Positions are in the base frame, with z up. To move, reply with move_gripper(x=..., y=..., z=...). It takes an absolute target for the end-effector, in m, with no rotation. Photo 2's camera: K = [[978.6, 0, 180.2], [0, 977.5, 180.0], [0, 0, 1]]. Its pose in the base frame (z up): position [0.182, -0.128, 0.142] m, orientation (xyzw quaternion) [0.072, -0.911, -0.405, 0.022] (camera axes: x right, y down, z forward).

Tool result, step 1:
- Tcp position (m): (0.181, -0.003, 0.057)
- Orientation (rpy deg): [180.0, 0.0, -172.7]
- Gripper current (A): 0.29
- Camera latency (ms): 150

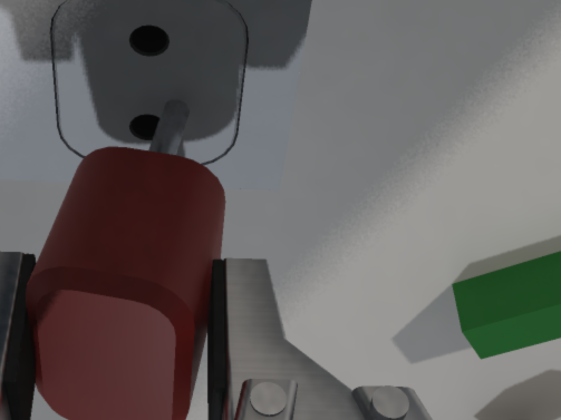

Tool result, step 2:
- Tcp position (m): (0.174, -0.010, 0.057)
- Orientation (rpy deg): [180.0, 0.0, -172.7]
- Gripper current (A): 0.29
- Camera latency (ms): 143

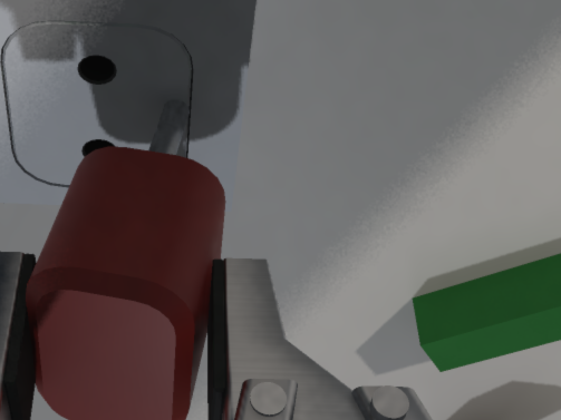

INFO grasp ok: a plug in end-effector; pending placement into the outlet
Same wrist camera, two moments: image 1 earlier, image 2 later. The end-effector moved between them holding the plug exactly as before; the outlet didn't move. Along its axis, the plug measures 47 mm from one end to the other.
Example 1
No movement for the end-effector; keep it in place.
move_gripper(x=0.174, y=-0.010, z=0.057)
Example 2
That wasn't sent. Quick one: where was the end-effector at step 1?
(0.181, -0.003, 0.057)
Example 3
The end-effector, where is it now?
(0.174, -0.010, 0.057)
